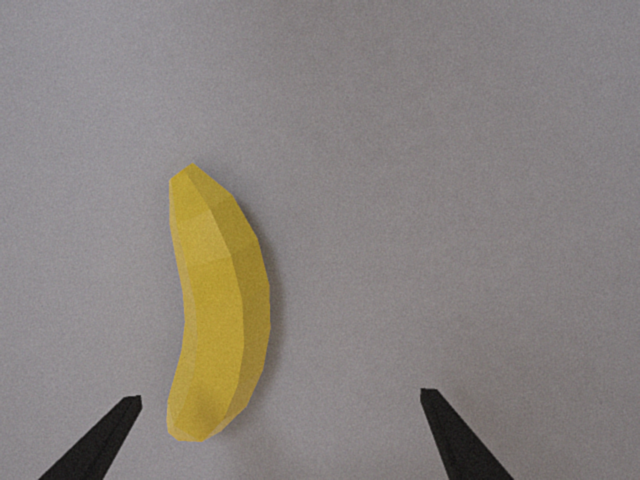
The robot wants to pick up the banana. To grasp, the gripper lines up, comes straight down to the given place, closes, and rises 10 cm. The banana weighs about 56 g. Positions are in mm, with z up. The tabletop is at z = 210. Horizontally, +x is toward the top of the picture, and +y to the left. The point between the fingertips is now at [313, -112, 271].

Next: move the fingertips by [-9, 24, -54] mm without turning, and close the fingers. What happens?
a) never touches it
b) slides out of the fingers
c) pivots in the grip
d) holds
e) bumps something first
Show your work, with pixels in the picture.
Open fingertips: [131, 337] and [329, 333]
Their height above the table: 7 mm
Way in: clear.
The fingers overlap it by 21 mm from their tips.
Width at the pads: 32 mm
Once gripped, the pads press on it about 10° from head-on.
Weight: about 56 g
Center of mass: [216, 323], 9 mm horizontally from the middle of where it's gripped
The pads can hold that.
Answer: d
